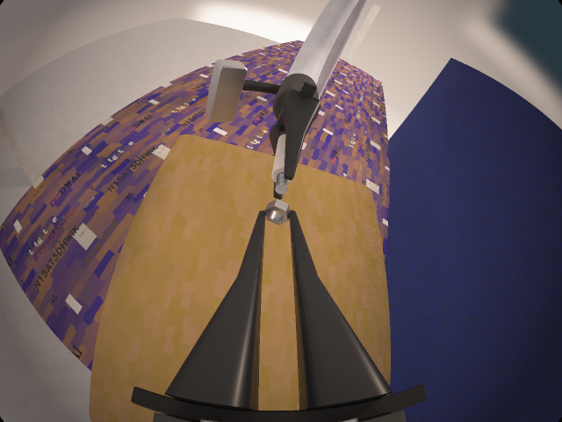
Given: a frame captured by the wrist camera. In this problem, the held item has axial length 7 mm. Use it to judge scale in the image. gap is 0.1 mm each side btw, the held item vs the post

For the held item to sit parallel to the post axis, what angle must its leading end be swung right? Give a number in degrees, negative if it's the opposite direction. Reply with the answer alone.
-11
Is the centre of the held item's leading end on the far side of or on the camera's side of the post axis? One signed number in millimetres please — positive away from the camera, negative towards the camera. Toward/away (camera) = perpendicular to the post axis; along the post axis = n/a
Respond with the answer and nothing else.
2.9
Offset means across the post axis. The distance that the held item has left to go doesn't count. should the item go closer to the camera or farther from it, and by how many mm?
closer to the camera, 2.9 mm
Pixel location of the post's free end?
(280, 189)
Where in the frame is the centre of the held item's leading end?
(279, 208)
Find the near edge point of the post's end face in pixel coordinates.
(281, 184)
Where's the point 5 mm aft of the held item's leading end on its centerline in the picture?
(277, 213)
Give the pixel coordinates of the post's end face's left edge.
(275, 189)
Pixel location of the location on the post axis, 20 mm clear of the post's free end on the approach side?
(278, 210)
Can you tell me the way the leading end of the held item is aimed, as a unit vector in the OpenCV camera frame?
[0.25, -0.64, 0.73]
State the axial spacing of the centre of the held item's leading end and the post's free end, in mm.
15.1
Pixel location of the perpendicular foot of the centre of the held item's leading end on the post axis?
(279, 204)
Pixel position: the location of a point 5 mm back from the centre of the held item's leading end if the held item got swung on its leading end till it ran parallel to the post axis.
(278, 214)
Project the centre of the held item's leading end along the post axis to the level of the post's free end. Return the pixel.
(280, 193)
